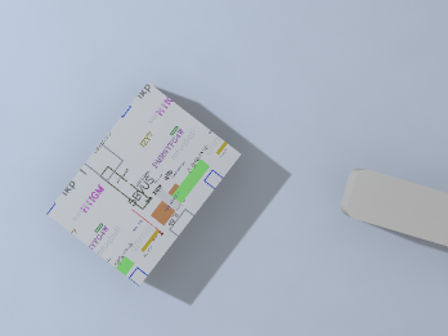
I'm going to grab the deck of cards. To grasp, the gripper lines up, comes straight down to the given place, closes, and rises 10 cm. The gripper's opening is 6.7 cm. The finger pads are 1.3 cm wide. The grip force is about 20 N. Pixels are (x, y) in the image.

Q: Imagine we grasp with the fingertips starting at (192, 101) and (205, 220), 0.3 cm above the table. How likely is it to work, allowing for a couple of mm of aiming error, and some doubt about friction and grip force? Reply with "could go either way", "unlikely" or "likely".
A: unlikely
